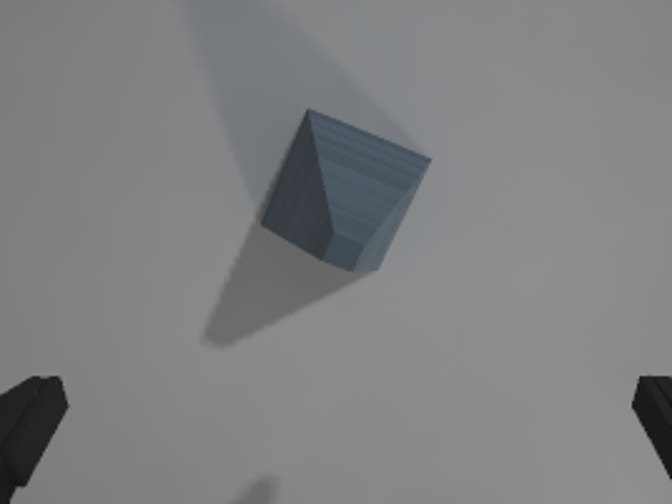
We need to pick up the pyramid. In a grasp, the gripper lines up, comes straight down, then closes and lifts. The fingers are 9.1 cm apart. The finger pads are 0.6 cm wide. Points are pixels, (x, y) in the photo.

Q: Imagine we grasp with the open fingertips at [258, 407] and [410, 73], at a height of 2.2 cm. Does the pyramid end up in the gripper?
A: Yes
